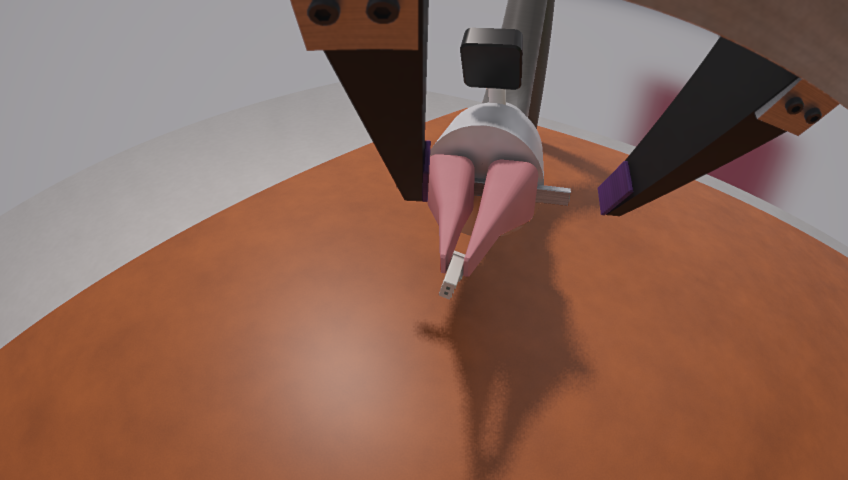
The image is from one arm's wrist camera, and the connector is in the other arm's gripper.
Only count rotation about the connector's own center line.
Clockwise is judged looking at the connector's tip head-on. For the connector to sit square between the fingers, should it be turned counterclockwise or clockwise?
Counterclockwise
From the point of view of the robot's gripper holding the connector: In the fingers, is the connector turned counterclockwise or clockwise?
Counterclockwise
